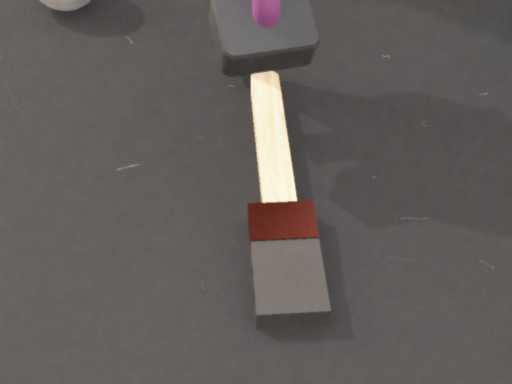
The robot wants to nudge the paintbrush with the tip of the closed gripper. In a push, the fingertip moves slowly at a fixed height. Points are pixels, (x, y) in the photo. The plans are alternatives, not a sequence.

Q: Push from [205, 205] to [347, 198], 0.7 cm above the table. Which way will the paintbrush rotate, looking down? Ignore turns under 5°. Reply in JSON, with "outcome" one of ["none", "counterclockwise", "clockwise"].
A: {"outcome": "counterclockwise"}

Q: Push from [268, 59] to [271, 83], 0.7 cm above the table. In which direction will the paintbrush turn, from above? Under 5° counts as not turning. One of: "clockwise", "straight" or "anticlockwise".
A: straight

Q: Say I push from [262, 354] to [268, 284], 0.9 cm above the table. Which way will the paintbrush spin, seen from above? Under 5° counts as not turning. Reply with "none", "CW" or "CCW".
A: none

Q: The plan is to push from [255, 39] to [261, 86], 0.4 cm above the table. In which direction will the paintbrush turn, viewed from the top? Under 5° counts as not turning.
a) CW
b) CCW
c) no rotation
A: c
